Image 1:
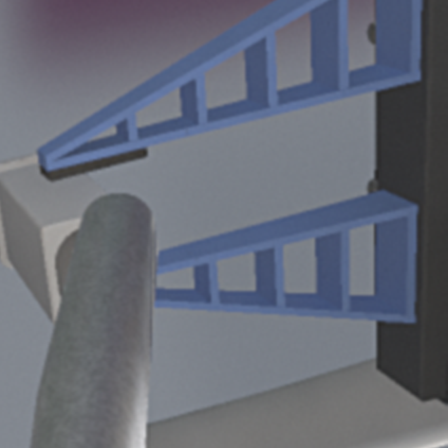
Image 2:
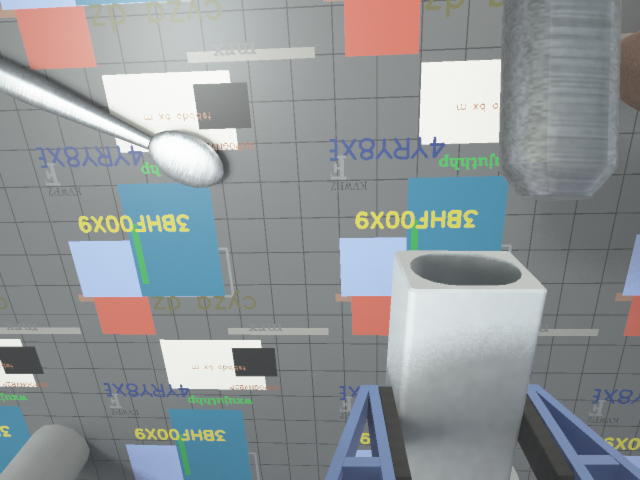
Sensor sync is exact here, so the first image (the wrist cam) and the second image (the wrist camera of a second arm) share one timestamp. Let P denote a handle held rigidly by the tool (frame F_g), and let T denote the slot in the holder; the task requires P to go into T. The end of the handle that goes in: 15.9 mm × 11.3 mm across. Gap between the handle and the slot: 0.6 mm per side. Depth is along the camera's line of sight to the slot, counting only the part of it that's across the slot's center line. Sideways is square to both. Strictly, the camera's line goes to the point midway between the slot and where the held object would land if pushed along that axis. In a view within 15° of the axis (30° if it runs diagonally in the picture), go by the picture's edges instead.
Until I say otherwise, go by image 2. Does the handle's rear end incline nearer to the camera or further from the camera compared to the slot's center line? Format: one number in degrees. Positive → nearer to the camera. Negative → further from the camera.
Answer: -21

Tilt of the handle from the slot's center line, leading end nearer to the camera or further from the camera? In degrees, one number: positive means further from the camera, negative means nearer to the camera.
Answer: -21

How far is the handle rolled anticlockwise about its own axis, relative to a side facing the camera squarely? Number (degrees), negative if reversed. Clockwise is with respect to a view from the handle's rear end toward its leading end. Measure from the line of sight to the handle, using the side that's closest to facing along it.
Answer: 28

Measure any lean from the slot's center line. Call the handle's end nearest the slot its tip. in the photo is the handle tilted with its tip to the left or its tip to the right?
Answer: right

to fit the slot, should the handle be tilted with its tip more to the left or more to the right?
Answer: left

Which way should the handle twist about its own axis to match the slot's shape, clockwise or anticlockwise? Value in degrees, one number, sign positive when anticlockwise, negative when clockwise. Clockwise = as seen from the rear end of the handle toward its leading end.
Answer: -1

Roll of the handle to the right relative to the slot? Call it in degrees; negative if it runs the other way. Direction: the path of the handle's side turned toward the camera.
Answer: 1
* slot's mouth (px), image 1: [91, 270]
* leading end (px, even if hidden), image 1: [120, 231]
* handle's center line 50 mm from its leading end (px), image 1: [97, 378]
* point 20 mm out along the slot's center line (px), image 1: [130, 314]
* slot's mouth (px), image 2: [464, 268]
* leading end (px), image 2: [555, 197]
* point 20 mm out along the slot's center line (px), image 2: [481, 138]
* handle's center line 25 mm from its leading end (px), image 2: [559, 23]
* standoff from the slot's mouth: 12.1 mm
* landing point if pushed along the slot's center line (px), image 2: [540, 274]
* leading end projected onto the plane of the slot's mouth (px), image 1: [97, 209]
